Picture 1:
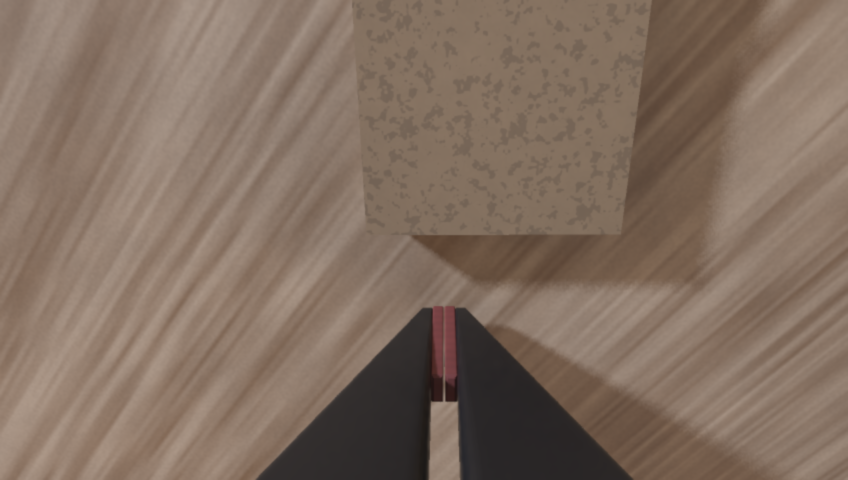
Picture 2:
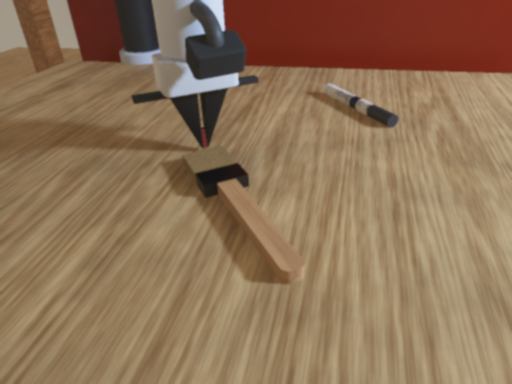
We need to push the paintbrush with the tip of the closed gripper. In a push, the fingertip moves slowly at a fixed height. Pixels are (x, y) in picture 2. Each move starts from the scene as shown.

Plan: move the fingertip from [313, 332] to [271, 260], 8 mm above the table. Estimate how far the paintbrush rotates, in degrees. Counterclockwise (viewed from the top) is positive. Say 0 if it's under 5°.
0

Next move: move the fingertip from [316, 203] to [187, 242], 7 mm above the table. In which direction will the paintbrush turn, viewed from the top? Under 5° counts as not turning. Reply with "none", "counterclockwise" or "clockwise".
clockwise

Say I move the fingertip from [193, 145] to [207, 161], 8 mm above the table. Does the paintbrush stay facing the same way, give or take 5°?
Yes

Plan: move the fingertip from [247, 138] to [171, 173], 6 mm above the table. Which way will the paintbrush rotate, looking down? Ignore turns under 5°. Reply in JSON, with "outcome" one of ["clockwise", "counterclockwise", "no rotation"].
{"outcome": "counterclockwise"}

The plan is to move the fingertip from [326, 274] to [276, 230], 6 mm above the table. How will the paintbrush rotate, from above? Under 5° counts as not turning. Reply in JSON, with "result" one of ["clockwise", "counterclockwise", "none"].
{"result": "none"}

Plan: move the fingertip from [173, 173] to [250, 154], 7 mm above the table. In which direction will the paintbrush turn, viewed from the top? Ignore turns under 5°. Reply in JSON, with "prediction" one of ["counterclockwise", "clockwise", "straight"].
{"prediction": "clockwise"}
